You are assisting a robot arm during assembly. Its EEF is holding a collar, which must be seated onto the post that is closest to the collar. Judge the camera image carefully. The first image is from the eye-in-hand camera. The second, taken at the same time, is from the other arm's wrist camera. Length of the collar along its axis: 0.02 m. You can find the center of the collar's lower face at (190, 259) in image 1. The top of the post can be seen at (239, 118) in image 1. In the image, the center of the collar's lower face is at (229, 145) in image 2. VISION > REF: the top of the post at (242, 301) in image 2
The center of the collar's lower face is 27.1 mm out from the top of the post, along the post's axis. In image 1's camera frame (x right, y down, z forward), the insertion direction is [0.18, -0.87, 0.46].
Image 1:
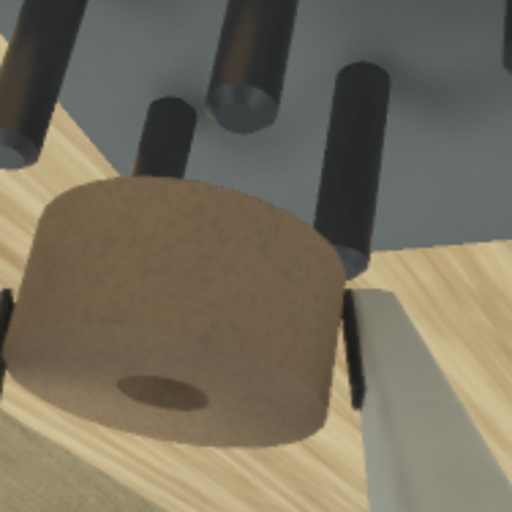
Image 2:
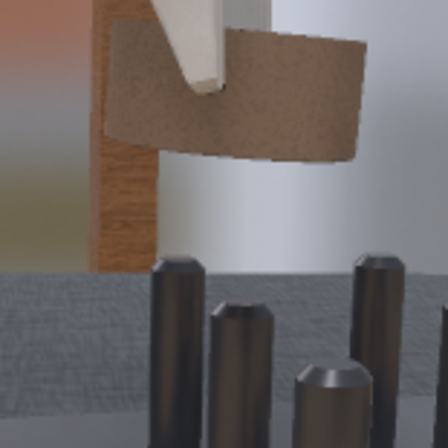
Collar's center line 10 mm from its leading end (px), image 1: (177, 325)
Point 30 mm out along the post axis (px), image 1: (204, 289)
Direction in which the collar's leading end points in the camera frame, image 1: [0.18, -0.90, 0.41]
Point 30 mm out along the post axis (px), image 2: (248, 128)
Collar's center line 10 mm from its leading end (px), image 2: (235, 86)
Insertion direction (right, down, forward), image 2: [-0.03, 0.96, 0.28]
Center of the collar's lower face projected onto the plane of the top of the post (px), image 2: (225, 303)
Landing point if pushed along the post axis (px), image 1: (224, 105)

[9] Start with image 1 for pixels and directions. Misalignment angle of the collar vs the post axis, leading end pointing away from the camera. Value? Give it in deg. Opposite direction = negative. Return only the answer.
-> -3

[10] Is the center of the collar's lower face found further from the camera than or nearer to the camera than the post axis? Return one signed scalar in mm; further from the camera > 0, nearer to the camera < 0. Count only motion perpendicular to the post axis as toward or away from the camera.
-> -2

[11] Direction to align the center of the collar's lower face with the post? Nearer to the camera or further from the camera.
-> Further

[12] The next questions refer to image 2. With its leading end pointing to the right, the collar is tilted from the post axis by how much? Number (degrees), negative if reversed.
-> -3
